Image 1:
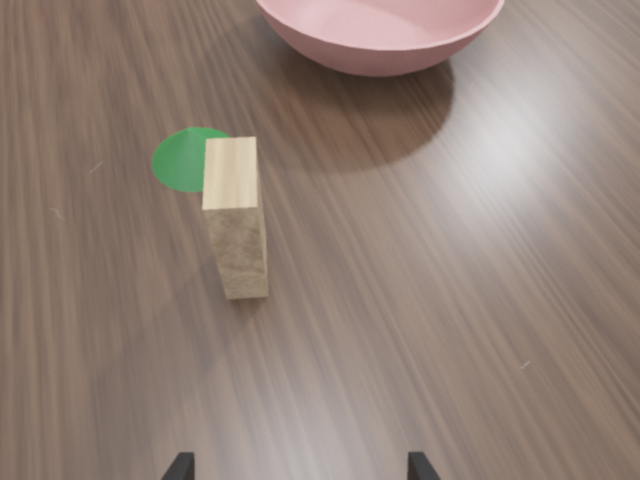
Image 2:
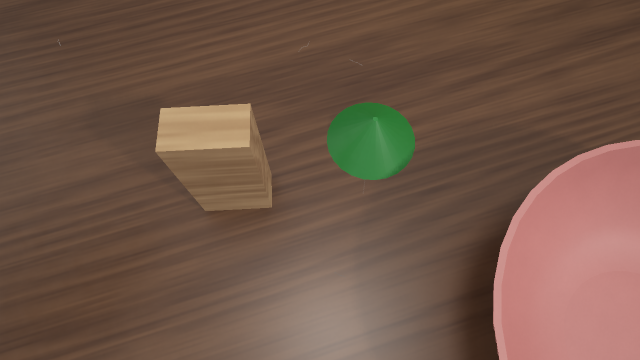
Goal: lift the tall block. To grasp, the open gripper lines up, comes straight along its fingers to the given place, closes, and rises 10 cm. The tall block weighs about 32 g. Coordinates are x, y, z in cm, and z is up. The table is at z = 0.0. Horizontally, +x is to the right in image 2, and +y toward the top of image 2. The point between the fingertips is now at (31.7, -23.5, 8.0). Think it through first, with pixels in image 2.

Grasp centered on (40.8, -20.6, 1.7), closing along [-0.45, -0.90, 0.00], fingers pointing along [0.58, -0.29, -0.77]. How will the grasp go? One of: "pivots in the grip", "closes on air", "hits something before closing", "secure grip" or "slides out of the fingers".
Open fingertips: (164, 220) and (221, 136)
Their height above the table: 1.7 cm
Way in: clear.
The fingers overlap it by 0.8 cm from their tips.
They meet a corner or a slope.
That's too steep for friction to hold.
Answer: slides out of the fingers
